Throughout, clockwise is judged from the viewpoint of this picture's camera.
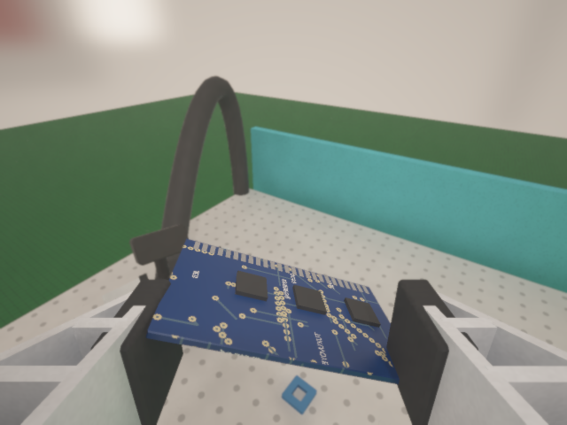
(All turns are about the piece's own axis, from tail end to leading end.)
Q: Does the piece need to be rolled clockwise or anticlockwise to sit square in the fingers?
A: anticlockwise
